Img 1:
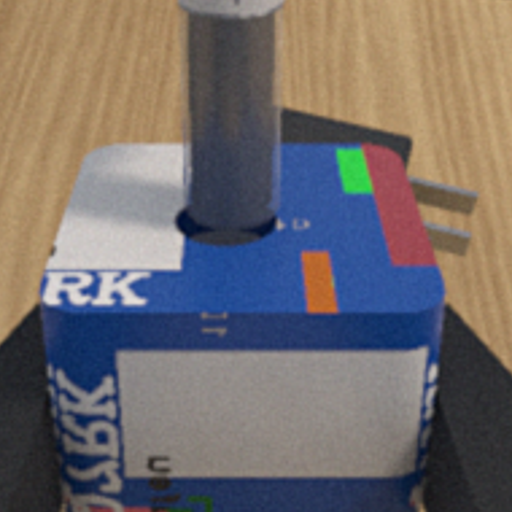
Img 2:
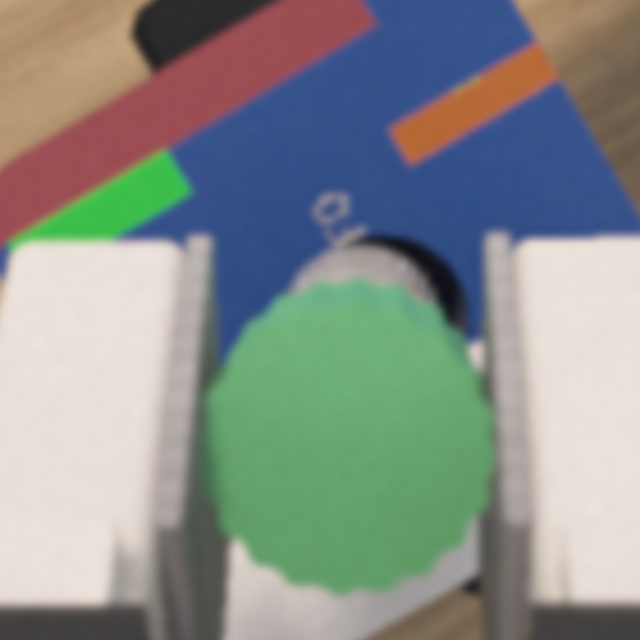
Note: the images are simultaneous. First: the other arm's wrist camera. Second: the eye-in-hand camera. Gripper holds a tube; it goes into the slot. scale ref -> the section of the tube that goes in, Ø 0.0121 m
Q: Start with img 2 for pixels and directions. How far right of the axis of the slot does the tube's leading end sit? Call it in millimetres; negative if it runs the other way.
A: -2
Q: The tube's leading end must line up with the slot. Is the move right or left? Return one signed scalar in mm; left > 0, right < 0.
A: -2
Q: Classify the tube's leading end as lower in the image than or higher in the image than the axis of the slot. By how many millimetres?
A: 0 mm
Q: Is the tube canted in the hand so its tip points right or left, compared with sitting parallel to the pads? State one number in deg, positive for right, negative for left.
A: 0
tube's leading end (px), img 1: (231, 209)
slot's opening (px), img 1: (225, 220)
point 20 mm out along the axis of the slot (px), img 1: (224, 71)
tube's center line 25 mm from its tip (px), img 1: (230, 20)
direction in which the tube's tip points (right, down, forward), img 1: [0.00, 0.89, 0.45]
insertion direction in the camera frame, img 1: [0.00, 0.89, 0.45]
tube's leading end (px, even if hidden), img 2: (360, 322)
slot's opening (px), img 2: (383, 319)
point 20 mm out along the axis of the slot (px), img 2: (383, 354)
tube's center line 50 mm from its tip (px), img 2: (349, 433)
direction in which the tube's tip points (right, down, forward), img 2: [0.03, -0.09, 1.00]
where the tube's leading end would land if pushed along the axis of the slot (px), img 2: (361, 321)
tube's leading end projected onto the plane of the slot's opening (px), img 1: (231, 214)
